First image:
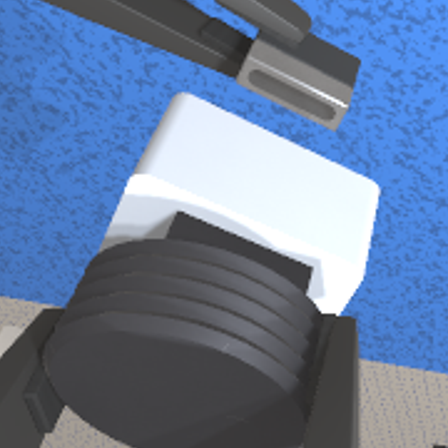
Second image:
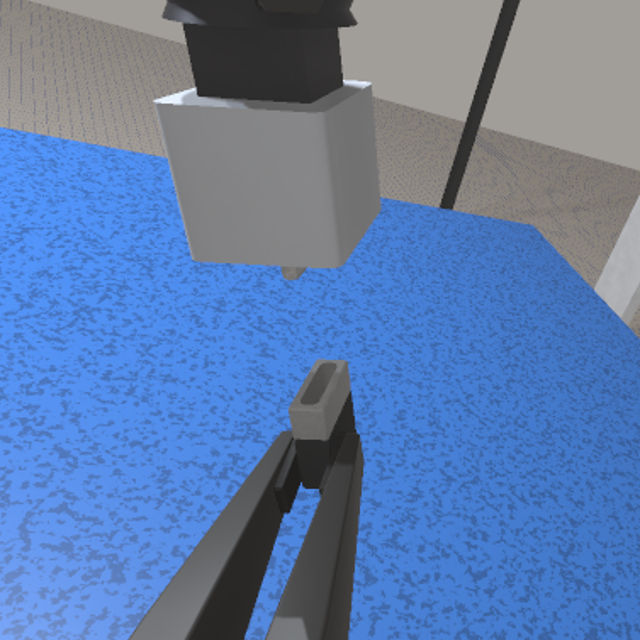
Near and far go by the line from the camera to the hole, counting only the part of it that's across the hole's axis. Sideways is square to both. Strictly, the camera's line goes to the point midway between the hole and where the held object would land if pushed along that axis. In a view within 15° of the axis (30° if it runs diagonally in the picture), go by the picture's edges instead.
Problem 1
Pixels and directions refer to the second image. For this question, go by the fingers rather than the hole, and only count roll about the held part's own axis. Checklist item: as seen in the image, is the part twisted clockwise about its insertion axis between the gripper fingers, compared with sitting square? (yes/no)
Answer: Yes
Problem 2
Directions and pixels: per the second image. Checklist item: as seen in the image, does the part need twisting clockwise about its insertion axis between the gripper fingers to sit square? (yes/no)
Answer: No
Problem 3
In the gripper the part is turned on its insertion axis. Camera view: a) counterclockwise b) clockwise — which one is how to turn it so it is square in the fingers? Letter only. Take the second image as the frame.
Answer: a
